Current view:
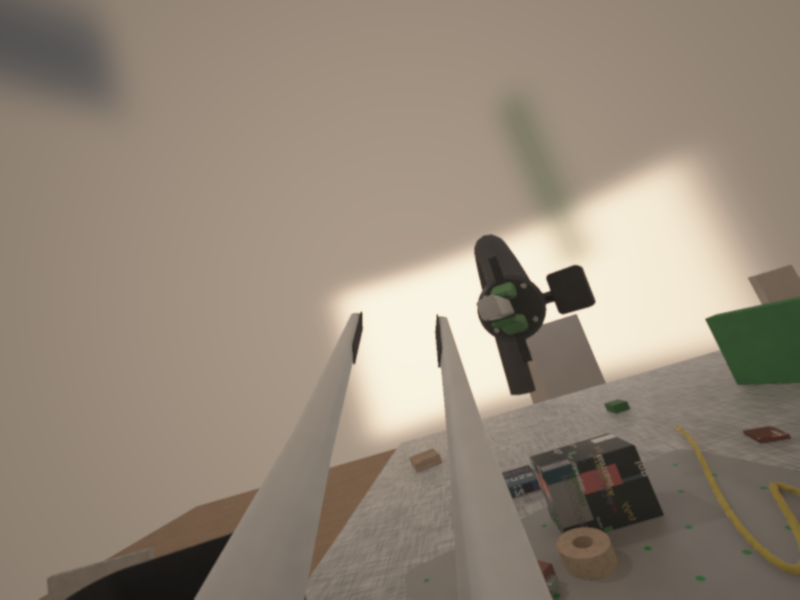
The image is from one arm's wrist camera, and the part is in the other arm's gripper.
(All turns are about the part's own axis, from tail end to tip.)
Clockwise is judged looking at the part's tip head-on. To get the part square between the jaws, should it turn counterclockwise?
No
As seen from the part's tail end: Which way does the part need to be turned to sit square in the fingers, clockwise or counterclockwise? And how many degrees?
Counterclockwise, 4.4°
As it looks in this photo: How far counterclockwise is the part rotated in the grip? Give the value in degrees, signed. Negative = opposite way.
4.4
